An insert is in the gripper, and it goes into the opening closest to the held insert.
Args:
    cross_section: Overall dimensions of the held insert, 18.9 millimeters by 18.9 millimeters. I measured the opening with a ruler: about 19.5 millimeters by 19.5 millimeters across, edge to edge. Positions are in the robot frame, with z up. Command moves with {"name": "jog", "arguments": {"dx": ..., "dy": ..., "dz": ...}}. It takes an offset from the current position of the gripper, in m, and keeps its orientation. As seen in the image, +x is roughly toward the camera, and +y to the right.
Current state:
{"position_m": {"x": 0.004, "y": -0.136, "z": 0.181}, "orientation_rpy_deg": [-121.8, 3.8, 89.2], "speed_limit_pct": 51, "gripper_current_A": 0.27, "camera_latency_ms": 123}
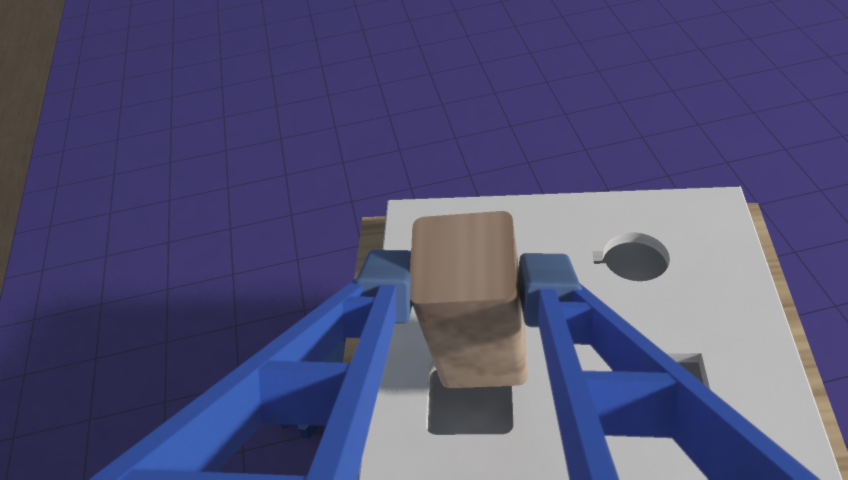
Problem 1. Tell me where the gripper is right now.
{"x": 0.004, "y": -0.136, "z": 0.181}

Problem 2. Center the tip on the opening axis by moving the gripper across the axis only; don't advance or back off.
{"name": "jog", "arguments": {"dx": 0.005, "dy": -0.004, "dz": 0.000}}
